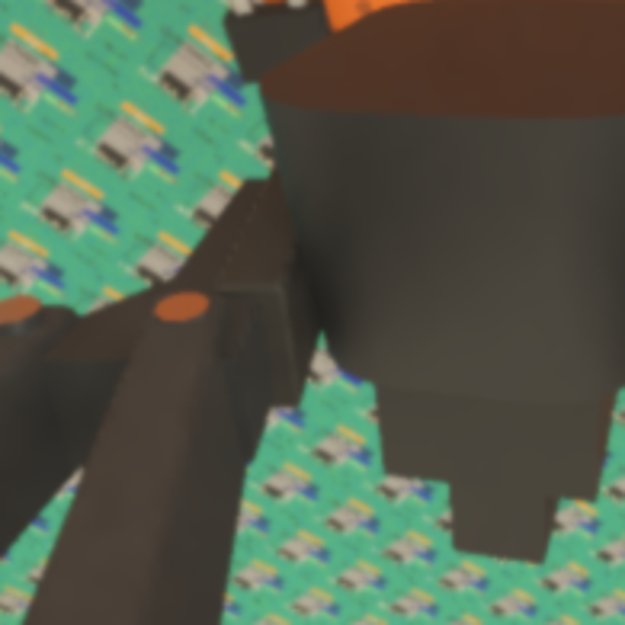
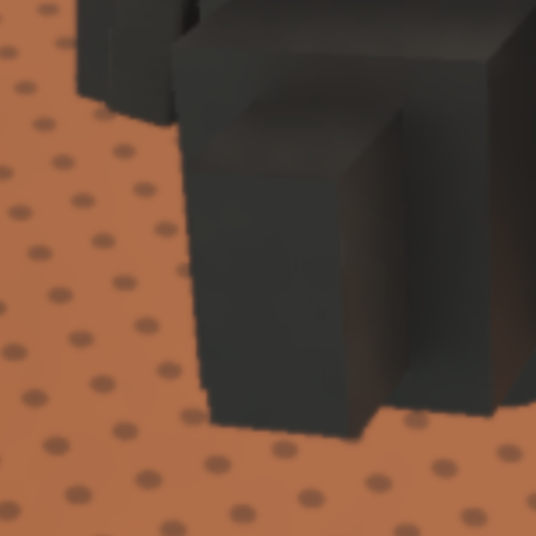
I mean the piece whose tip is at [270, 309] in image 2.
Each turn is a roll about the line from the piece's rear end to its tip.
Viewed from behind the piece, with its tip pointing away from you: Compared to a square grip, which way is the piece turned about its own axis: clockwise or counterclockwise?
clockwise
